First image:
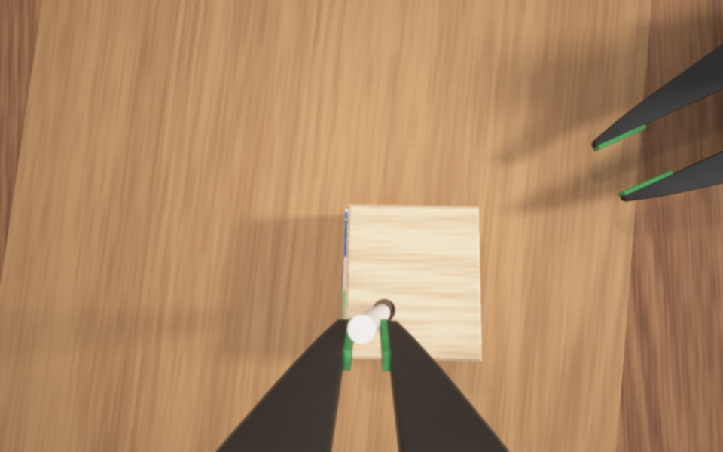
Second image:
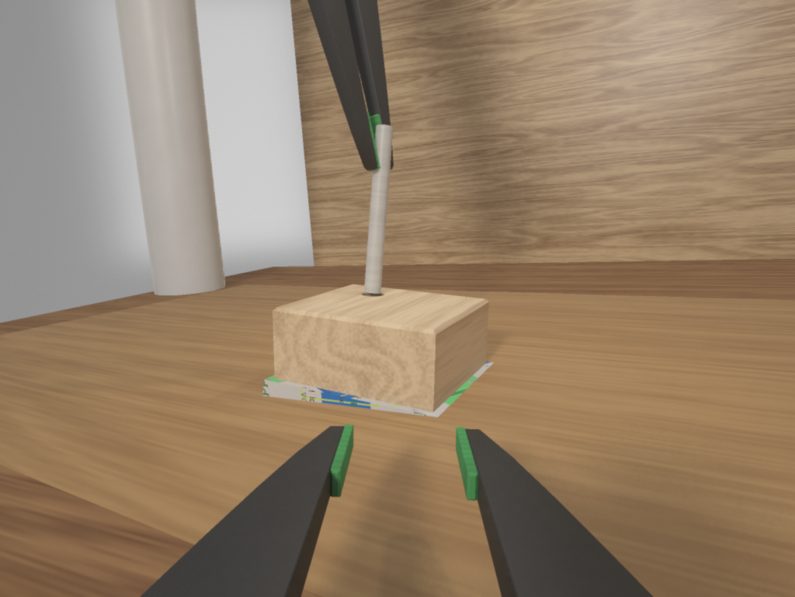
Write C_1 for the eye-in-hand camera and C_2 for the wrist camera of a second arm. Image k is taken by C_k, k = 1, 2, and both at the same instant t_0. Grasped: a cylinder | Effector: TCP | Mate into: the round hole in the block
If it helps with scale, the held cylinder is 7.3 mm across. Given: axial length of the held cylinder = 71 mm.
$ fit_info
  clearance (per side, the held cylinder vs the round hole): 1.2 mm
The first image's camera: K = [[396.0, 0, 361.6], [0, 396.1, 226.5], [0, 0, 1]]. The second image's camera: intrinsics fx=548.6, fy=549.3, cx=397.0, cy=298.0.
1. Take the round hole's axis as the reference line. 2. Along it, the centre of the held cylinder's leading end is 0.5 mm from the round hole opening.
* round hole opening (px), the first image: x=384, y=310
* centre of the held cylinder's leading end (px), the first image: x=381, y=312
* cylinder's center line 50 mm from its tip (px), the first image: x=369, y=322
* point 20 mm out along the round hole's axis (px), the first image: x=386, y=314
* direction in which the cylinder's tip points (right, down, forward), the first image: [0.12, 0.15, 0.98]
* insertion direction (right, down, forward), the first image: [0.01, 0.13, 0.99]
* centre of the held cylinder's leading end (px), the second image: x=372, y=292
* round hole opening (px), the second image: x=373, y=294
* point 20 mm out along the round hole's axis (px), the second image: x=373, y=248
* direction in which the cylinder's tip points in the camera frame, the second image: [-0.08, 0.99, 0.12]
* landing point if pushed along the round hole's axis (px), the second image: x=372, y=293
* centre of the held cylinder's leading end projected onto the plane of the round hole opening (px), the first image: x=381, y=312
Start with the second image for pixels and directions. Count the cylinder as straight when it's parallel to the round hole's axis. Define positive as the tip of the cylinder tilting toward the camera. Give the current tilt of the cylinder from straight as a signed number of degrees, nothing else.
5.0
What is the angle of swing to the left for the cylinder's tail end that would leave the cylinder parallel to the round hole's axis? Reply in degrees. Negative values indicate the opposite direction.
3.8
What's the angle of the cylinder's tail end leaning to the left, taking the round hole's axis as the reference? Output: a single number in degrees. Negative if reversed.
-3.8
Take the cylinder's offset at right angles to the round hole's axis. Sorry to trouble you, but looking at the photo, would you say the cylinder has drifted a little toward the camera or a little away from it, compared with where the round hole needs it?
away
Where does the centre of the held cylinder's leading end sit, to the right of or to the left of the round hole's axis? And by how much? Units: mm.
left, 0.3 mm
